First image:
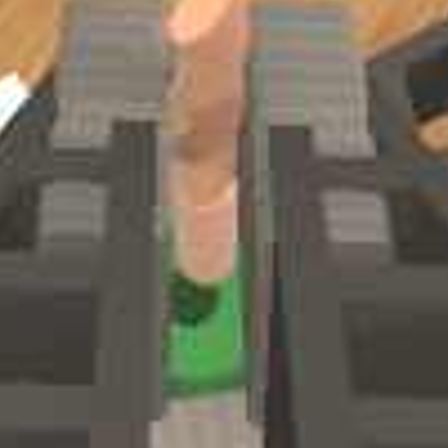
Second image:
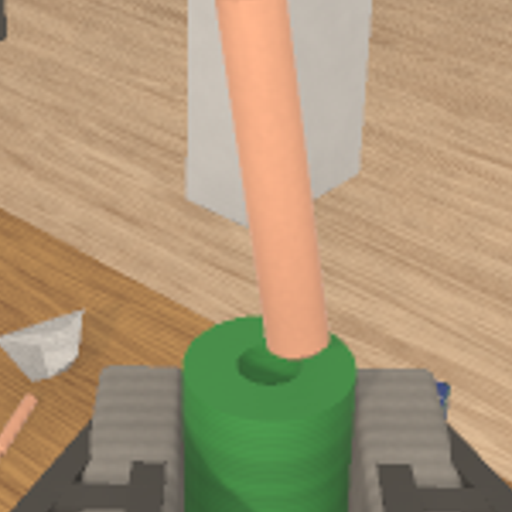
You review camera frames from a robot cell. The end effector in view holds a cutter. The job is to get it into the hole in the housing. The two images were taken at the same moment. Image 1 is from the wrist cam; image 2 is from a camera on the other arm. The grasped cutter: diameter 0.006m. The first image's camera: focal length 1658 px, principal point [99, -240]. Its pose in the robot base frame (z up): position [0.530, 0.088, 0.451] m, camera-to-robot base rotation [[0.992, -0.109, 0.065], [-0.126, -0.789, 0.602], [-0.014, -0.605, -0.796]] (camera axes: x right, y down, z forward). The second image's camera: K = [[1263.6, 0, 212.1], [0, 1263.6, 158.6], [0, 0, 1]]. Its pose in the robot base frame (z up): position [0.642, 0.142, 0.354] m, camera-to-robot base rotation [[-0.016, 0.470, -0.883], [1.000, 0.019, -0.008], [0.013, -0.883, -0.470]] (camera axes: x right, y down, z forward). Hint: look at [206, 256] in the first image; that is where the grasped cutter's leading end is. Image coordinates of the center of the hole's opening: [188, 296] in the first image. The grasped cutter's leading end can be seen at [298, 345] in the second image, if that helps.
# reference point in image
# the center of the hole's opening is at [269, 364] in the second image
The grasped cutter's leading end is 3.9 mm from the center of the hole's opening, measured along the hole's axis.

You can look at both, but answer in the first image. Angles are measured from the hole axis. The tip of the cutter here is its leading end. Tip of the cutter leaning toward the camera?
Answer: No
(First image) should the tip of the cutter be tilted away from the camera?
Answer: no
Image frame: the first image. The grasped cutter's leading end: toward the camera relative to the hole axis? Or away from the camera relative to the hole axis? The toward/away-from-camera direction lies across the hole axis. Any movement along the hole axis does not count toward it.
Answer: away
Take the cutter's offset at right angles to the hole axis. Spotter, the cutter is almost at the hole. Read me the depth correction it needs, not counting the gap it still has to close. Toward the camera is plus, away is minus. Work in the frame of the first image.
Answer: +3.1 mm
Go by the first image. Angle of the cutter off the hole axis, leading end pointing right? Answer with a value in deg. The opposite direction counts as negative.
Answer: 1
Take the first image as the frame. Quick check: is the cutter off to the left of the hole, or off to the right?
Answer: It's off to the right.
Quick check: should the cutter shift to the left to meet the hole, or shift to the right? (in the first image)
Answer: It should shift to the left.
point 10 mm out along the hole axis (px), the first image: [191, 263]
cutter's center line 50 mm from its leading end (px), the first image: [204, 126]
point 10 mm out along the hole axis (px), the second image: [271, 277]
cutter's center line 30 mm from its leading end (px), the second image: [256, 42]
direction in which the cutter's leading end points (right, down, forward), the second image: [0.14, 0.90, 0.40]
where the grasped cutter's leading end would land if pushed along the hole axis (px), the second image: [297, 379]
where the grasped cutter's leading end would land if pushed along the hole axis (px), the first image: [205, 269]
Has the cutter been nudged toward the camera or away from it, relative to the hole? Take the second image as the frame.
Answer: Toward it
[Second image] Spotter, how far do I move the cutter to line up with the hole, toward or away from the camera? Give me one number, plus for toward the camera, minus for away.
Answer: -2.0 mm
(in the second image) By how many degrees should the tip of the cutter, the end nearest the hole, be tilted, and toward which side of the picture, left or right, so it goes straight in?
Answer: 9° to the left
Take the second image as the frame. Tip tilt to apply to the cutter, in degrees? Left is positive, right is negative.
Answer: +9°
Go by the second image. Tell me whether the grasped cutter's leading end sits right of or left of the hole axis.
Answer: right
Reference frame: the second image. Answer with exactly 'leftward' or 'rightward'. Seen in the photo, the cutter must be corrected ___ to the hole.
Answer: leftward
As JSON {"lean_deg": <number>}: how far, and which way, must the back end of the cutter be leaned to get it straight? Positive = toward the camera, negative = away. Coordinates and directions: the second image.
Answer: {"lean_deg": 3}
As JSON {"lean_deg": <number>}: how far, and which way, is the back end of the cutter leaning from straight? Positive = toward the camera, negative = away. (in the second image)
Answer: {"lean_deg": -3}
